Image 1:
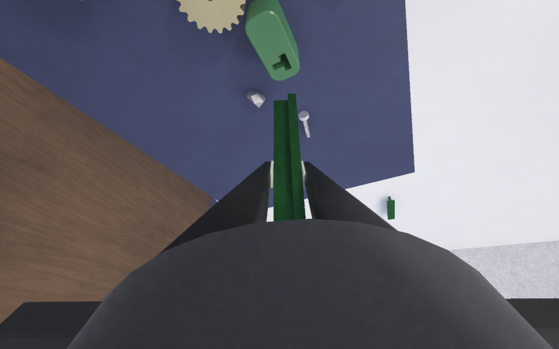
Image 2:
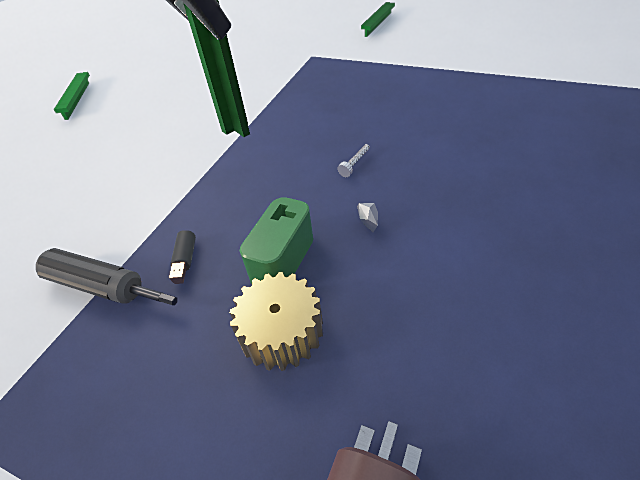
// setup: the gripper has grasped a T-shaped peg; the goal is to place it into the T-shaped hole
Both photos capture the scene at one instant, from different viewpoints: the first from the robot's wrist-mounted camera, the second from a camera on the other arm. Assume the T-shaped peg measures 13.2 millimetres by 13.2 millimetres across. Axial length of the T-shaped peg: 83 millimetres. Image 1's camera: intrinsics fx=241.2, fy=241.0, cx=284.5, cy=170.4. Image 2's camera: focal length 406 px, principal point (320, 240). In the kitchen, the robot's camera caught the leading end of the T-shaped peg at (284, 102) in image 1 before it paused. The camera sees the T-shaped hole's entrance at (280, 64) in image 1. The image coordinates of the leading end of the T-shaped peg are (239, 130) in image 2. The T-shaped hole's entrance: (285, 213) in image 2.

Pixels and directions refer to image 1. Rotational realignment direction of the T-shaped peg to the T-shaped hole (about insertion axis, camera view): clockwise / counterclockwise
counterclockwise
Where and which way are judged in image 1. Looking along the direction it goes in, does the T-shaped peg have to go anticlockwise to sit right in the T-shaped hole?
Yes
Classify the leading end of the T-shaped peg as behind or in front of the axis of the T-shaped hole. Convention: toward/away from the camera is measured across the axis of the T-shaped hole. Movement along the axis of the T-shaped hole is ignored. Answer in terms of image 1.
in front
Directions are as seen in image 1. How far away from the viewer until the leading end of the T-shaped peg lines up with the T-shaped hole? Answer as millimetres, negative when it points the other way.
15
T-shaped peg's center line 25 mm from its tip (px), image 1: (285, 131)
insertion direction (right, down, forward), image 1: [-0.03, -0.82, 0.58]
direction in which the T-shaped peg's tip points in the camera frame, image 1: [-0.03, -0.82, 0.58]
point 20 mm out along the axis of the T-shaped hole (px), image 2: (280, 189)
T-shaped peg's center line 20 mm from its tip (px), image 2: (230, 93)
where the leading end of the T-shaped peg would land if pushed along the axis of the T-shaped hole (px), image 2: (264, 224)
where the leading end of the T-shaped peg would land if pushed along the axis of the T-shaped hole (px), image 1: (282, 45)
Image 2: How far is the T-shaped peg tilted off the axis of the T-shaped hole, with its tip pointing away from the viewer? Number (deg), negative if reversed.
0.0
